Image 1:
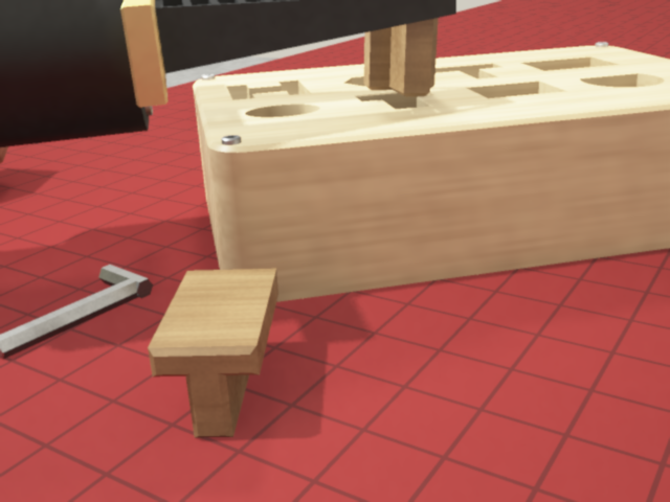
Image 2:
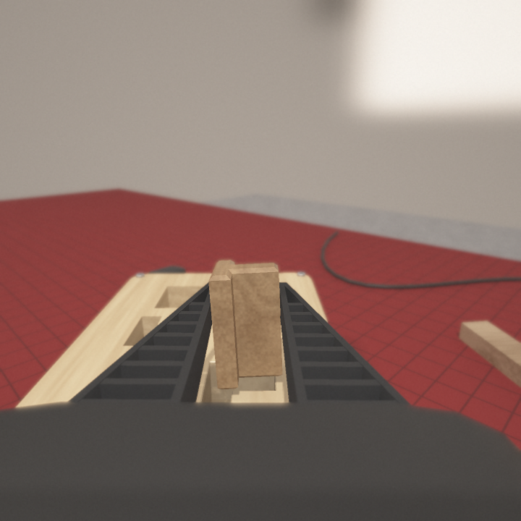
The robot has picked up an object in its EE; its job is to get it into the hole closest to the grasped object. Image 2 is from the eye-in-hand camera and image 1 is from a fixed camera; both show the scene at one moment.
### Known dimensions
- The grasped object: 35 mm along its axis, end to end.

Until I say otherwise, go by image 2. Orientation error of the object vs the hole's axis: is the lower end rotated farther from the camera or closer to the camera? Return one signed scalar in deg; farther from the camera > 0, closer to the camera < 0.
-3.8

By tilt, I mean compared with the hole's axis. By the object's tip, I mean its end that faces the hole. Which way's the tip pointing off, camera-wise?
Toward the camera.

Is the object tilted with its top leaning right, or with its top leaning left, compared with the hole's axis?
left

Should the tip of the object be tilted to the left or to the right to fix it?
The tip should be tilted to the left.

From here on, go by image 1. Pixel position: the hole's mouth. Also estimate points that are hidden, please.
[402, 99]

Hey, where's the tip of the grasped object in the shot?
[405, 92]

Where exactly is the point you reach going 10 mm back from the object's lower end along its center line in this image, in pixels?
[407, 55]

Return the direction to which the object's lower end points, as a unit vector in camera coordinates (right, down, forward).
[-0.01, 0.94, 0.34]

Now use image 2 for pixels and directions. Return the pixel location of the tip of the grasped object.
[251, 372]

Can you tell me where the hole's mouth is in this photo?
[240, 380]

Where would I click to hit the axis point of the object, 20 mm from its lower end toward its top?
[247, 313]

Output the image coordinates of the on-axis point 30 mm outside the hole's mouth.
[238, 293]

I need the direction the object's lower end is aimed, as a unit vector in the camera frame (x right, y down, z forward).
[0.05, 0.97, 0.25]

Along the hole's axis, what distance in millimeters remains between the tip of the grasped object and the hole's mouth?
2.8 mm

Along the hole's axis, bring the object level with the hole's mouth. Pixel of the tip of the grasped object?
[251, 380]

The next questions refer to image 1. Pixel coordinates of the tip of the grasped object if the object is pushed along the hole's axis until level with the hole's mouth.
[405, 102]

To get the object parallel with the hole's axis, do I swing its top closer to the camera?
yes

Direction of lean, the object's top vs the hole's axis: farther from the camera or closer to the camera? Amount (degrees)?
3.3° farther
